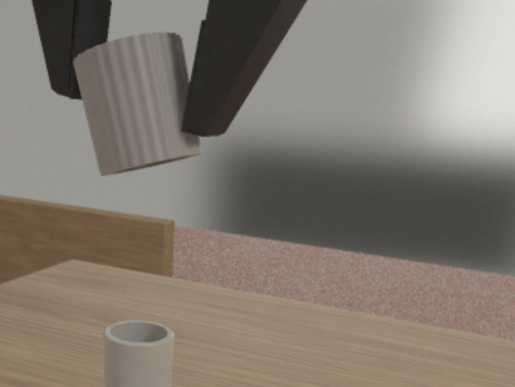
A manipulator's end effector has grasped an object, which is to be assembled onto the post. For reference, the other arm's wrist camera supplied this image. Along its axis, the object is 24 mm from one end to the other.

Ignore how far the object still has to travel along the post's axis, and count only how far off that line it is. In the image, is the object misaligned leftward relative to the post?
No

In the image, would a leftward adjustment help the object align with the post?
Yes

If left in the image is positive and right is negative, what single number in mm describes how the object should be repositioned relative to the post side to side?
+2 mm

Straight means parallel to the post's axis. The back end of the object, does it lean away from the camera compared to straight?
Yes

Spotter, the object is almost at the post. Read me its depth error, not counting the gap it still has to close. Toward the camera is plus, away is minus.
-7 mm

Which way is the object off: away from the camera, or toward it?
away

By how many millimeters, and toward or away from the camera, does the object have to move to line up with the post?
7 mm toward the camera.

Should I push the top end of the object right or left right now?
Right

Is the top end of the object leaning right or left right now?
Left

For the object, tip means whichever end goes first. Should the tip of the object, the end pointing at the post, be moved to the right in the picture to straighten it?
No
